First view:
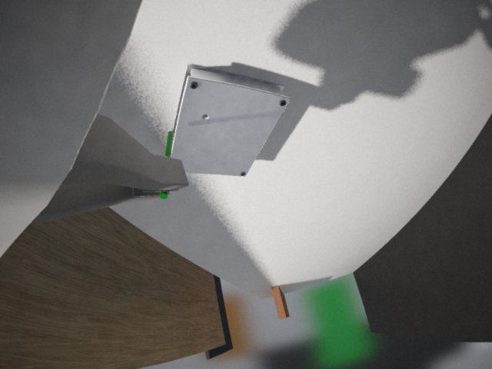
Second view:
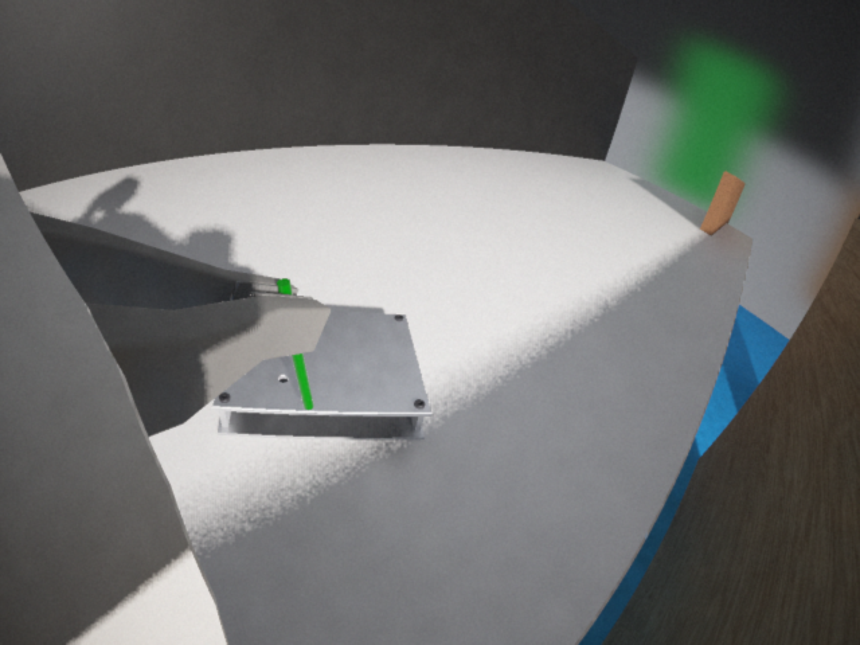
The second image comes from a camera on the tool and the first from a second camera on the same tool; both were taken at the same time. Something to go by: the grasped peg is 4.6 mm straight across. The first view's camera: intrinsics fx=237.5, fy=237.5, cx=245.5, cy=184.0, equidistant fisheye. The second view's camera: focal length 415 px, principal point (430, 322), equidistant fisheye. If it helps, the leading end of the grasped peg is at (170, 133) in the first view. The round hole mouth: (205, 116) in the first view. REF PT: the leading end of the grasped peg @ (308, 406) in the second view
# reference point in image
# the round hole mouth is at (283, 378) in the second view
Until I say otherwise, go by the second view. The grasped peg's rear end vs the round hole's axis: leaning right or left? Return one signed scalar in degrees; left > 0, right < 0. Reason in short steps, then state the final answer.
Tip at (308, 406)
50 mm back along its center line: (290, 317)
If it were straight, that would be at (312, 310)
The difference has a component of 22.2 px left
At about 2.8 px/mm, that's 22.2 / 2.8 = 7.9 mm
Its rear end leans asin(7.9 / 50) = 9° that way, so its tip points right
So: +9
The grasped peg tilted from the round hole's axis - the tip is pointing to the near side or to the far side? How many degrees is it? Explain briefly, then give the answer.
If it were straight, the grasped peg would be seen about 42° from end-on
It's seen about 38° from end-on
Its rear end leans 42 - 38 = 4° to the near side, so its tip points to the far side
So: 4° to the far side
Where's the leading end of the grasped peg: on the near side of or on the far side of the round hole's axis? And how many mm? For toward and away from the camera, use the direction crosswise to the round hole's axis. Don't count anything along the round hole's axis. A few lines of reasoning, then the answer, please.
The second view: tip at (308, 406), round hole at (283, 378)
The first view: tip at (170, 133), round hole at (205, 116)
Let g be the gap along the axis, d the offset away from the second view's camera, and s the offset to the right in the second view
s ≈ 11.8 mm
In the second view it looks -12.0 mm out along the axis: 0.72 g + 0.7 d - 0.03 s = -12.0
In the first view it looks -28.2 mm across the axis (right is positive): 0.96 d - 0.29 s = -28.2
Solving: g = 8.9 mm, d = -25.8 mm
So: 25.8 mm to the near side
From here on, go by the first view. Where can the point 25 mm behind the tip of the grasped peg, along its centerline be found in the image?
(168, 152)
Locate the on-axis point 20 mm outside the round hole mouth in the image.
(207, 134)
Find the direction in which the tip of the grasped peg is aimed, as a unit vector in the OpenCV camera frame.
[-0.17, -0.71, 0.69]
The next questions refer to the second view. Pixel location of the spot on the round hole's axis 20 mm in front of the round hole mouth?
(282, 347)
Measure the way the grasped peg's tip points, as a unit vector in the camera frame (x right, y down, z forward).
[-0.07, 0.75, 0.65]
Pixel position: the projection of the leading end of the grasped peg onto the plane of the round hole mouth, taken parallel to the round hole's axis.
(308, 419)
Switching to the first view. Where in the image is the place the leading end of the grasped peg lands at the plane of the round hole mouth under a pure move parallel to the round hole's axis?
(171, 125)
